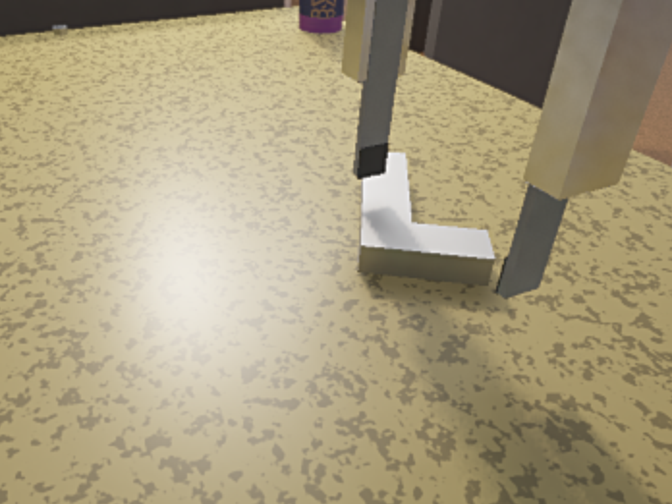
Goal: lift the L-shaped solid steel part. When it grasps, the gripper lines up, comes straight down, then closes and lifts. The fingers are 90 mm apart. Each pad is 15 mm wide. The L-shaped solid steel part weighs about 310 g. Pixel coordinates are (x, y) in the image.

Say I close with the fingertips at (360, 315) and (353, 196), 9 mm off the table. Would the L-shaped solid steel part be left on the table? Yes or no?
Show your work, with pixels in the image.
Way in: a finger hits the L-shaped solid steel part at (363, 187).
Answer: Yes
